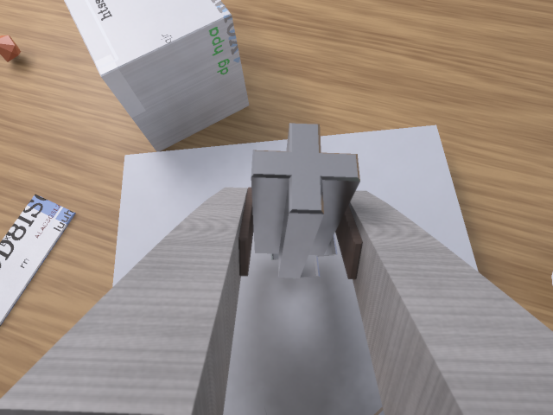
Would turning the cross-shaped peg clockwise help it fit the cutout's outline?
No.
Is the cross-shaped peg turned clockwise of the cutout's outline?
Yes.
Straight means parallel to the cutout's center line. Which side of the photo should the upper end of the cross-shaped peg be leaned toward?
The left.
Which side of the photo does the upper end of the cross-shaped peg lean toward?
The right.
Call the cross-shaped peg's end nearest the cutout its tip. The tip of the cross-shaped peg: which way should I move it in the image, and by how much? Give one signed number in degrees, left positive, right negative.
-5°
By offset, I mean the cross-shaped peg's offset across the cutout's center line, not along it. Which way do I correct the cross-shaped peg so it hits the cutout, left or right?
right
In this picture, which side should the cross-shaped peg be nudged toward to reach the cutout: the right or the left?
It should be nudged toward the right.
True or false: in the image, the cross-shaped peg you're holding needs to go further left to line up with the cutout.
False
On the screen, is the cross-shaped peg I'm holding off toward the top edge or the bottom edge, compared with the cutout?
bottom
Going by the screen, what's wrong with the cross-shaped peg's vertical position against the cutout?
It's low
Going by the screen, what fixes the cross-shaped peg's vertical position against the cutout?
Bring it higher
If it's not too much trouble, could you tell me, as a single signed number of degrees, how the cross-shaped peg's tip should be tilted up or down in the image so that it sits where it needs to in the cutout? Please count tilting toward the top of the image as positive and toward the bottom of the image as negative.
+6°
